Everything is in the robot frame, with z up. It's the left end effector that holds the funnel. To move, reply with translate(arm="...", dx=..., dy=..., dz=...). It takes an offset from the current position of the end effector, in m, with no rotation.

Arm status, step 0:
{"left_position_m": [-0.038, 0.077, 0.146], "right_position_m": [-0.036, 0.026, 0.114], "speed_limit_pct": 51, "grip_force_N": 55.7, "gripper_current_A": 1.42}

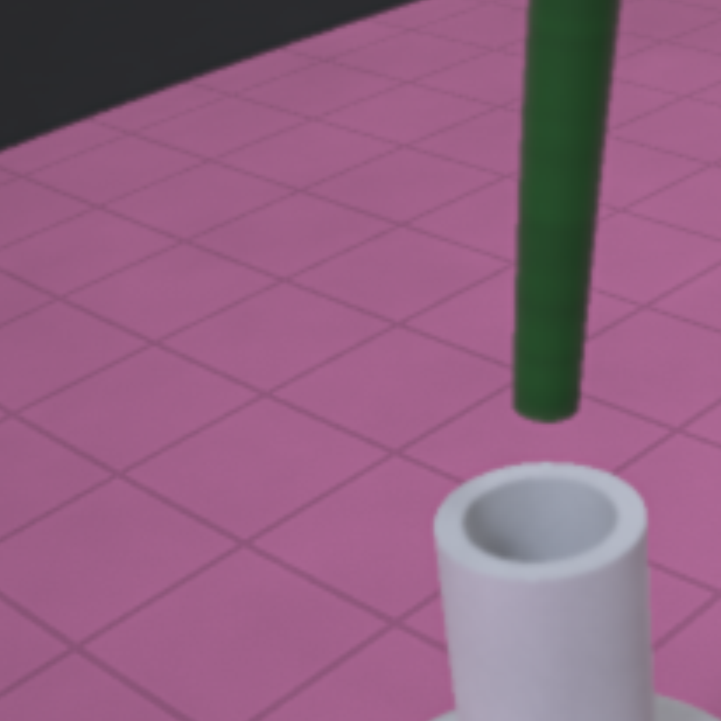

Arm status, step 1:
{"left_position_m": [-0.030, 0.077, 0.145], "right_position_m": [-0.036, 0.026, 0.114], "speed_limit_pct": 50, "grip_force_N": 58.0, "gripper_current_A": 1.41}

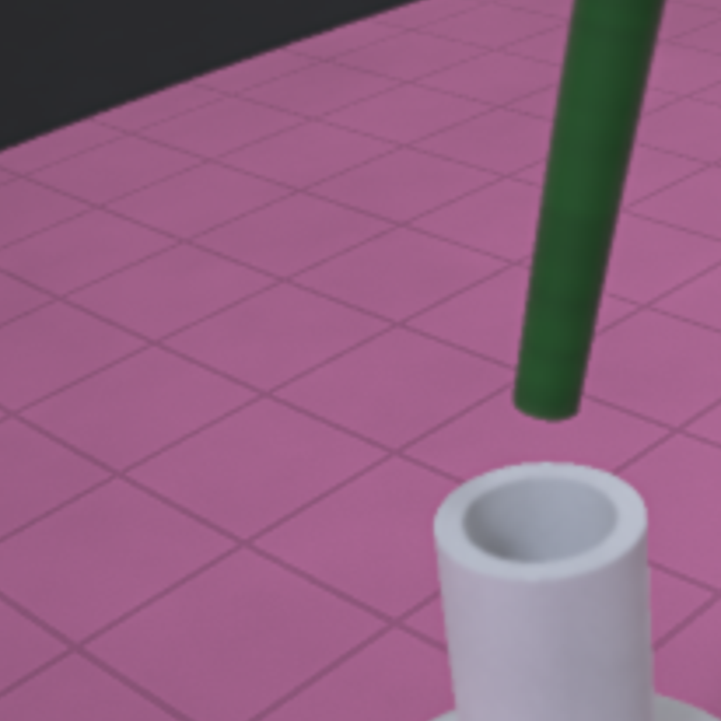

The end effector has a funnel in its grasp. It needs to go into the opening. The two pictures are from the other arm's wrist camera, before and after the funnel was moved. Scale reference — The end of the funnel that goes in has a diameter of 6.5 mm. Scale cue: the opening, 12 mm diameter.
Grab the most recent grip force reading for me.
58.0 N
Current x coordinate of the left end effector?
-0.030 m
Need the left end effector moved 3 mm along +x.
translate(arm="left", dx=0.003, dy=0.000, dz=0.000)
